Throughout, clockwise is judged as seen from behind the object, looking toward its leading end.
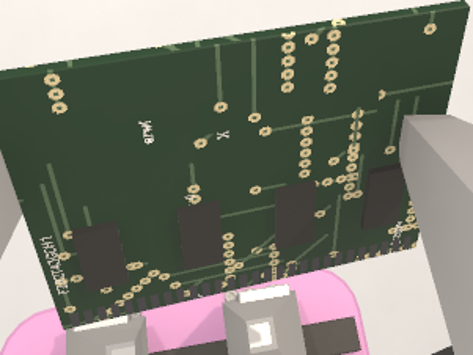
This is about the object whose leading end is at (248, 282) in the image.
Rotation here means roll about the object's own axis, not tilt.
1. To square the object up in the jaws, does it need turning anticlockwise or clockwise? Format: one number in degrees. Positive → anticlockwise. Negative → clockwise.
-14.4
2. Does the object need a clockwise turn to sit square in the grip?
Yes
